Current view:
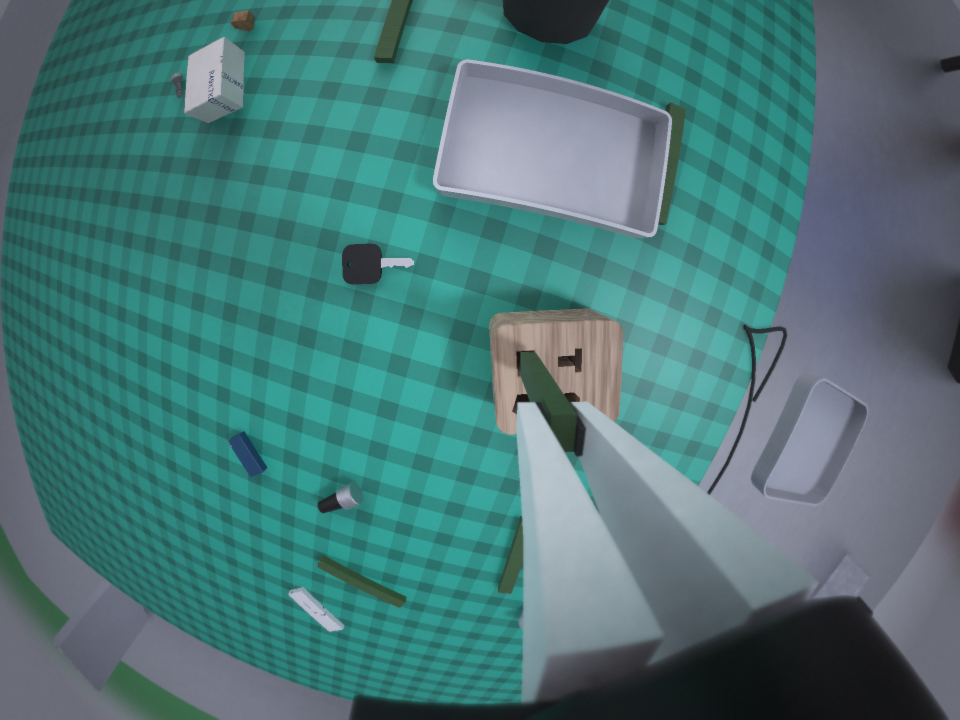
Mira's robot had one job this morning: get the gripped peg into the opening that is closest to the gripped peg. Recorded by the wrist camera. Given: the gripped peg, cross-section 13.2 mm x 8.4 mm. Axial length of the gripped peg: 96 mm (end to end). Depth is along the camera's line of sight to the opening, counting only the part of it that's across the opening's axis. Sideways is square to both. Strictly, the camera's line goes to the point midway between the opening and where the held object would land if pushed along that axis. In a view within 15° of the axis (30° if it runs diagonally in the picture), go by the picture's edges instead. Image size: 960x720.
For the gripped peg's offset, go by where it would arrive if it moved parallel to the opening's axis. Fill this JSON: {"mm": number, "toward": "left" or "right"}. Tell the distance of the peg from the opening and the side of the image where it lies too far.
{"mm": 1.0, "toward": "right"}

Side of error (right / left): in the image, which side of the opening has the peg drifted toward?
Right

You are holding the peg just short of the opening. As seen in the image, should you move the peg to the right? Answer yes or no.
No

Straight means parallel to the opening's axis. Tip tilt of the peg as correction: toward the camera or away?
As correction, the tip should be tilted 3° toward the camera.

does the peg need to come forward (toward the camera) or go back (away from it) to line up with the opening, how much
back, 1.9 mm
